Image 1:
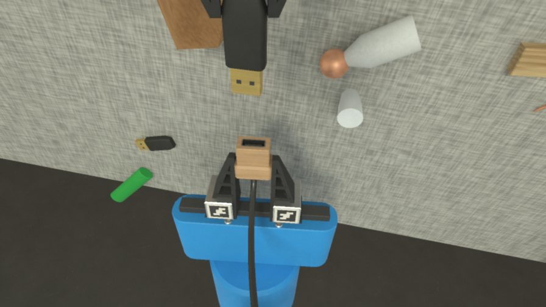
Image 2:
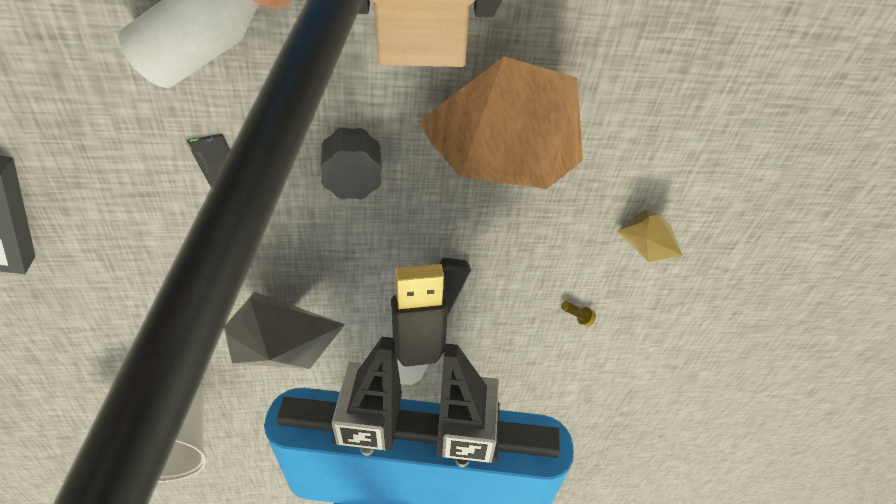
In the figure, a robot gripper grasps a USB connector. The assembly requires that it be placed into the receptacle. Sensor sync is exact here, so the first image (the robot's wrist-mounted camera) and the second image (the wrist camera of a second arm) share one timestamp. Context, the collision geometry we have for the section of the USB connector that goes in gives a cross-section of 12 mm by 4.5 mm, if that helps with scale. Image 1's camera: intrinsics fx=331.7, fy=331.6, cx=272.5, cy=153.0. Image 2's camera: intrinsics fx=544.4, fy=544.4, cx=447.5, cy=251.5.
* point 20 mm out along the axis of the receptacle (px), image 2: (421, 132)
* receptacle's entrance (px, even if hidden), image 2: (421, 54)
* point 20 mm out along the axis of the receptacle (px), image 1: (252, 114)
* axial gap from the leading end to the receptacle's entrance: 48 mm
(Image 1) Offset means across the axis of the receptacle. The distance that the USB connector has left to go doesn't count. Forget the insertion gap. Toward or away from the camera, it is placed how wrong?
Too much toward the camera
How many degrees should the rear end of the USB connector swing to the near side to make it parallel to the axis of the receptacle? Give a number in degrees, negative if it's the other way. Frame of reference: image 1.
0
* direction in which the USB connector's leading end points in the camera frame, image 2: [0.04, -0.69, -0.72]
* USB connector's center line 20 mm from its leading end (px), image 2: (419, 318)
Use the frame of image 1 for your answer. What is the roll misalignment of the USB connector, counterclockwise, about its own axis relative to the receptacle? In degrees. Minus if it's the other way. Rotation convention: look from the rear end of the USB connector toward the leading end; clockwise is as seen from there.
-7
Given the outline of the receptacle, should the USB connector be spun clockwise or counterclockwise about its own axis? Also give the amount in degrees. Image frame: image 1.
7 degrees counterclockwise
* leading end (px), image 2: (419, 271)
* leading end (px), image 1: (247, 91)
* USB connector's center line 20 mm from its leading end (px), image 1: (245, 45)
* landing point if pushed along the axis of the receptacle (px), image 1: (249, 170)
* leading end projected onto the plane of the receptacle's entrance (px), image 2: (420, 105)
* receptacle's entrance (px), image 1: (253, 143)
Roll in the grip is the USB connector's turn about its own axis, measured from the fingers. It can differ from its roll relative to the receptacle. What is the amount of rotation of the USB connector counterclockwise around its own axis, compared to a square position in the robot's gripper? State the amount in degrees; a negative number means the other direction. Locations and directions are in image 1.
-15
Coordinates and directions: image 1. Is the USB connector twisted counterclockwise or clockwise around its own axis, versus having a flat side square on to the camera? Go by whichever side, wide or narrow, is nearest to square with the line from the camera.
clockwise
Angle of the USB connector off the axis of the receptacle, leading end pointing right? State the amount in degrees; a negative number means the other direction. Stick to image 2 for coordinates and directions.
0
